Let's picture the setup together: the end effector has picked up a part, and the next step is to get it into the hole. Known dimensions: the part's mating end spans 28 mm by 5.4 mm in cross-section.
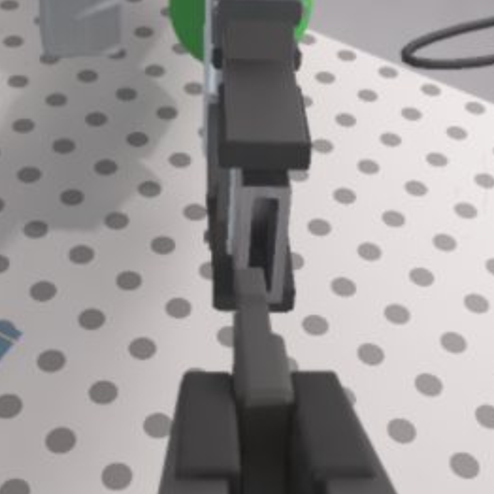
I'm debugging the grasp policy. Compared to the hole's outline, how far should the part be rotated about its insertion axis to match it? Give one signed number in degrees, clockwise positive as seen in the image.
2°
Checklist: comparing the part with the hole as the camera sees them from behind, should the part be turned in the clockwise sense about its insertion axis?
Yes
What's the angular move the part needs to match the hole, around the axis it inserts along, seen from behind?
2 degrees clockwise
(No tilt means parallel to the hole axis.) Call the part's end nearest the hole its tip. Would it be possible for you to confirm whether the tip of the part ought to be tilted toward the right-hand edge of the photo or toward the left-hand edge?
It ought to be tilted toward the right-hand edge.
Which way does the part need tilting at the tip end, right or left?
Right
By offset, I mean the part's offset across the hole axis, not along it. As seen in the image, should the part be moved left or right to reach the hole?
Right
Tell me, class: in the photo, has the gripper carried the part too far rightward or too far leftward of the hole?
It has carried it too far leftward.
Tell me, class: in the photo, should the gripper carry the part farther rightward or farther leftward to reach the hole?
It should carry it farther rightward.
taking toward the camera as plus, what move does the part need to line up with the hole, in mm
-21 mm
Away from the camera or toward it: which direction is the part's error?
Toward the camera.
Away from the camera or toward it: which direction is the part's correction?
Away from the camera.
